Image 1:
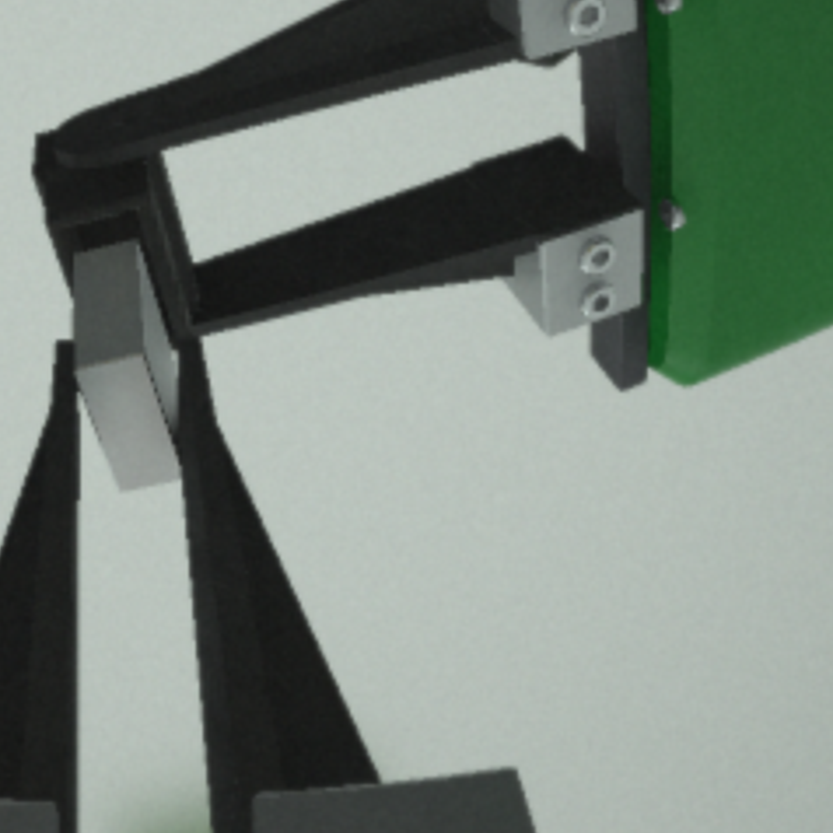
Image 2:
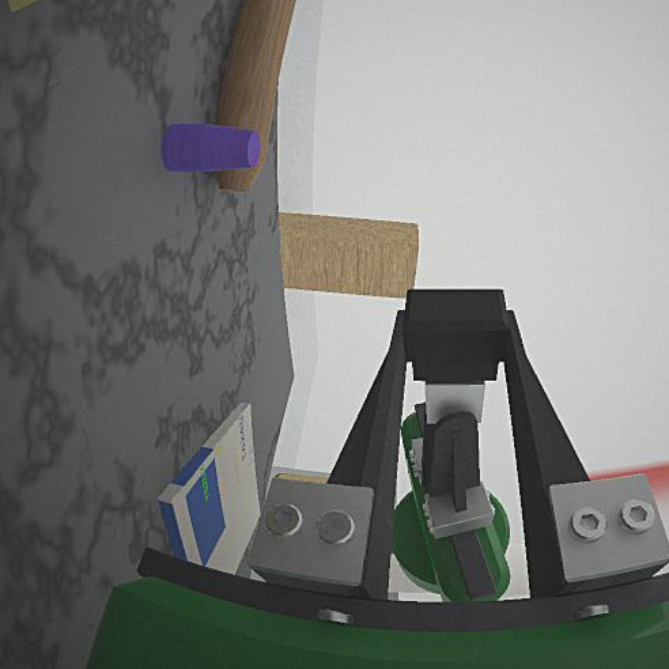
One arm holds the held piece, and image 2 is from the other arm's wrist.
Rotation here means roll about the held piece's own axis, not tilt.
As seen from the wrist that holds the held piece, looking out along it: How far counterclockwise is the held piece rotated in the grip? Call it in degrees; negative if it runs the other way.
15
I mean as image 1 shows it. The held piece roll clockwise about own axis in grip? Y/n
no
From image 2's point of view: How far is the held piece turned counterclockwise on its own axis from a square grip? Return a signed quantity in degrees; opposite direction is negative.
-15
